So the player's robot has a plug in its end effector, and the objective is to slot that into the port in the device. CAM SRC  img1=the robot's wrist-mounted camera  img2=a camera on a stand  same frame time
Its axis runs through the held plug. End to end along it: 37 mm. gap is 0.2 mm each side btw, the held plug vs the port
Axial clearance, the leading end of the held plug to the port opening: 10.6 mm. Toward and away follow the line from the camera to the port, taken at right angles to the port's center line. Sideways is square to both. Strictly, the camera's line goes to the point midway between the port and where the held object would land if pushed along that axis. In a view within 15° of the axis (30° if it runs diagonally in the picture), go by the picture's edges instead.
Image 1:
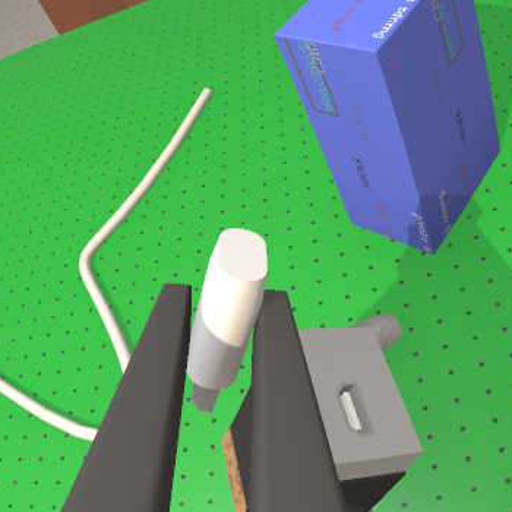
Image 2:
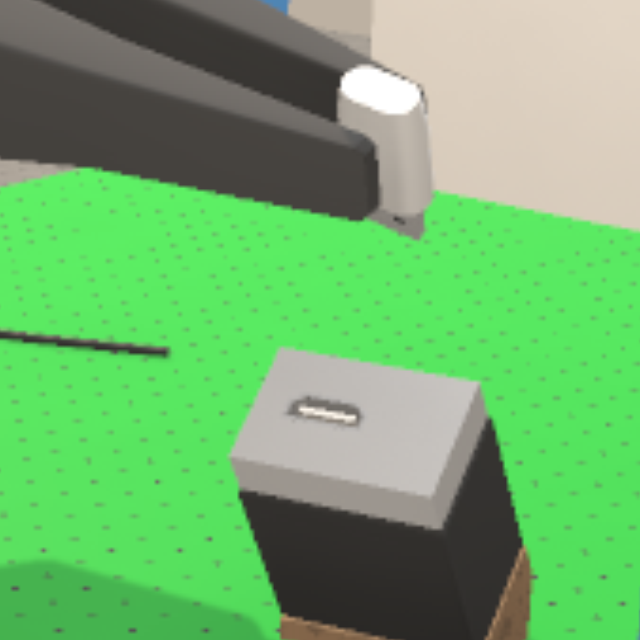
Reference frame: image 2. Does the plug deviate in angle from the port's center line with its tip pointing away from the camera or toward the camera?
Away
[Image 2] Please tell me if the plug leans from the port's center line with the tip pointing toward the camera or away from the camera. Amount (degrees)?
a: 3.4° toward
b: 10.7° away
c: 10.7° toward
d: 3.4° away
d
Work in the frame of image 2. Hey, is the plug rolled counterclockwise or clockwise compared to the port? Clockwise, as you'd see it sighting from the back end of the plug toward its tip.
Clockwise
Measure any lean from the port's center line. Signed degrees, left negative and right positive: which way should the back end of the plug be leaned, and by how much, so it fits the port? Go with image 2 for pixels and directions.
-5.7°
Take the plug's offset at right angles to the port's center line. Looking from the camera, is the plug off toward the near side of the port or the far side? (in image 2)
Far side
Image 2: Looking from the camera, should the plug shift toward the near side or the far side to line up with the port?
Near side
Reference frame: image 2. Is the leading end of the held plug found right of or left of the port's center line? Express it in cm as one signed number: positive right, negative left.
2.2
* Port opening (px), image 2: [326, 411]
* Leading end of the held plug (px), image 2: [393, 220]
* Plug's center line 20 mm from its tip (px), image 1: [223, 320]
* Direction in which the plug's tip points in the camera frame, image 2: [0.19, 0.65, 0.73]
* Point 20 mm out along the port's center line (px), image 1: [387, 360]
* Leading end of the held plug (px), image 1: [203, 386]
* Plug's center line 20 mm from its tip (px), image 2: [386, 151]
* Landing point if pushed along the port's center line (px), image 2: [402, 256]
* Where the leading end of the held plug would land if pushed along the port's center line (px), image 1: [193, 412]
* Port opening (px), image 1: [353, 408]
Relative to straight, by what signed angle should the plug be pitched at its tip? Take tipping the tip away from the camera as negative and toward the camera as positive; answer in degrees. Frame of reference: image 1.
-5.2°
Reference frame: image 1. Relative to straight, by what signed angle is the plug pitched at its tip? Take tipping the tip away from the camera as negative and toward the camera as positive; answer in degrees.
+5.2°
